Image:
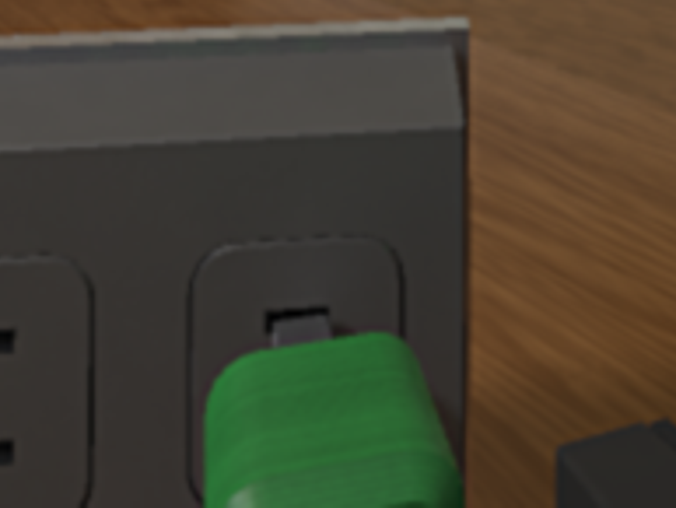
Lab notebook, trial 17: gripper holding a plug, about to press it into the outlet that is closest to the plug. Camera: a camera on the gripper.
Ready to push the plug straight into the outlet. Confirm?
No. Swing the plug's tail end 9° left and 5° farther from the camera, pivoting on its tip. Then guide it straight in.

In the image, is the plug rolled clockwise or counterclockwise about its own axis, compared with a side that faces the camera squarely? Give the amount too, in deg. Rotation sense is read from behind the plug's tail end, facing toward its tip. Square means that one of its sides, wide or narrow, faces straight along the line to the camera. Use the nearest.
9° clockwise

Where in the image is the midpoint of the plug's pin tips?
[299, 380]

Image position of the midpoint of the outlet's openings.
[297, 374]

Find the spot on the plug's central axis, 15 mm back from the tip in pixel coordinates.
[310, 451]
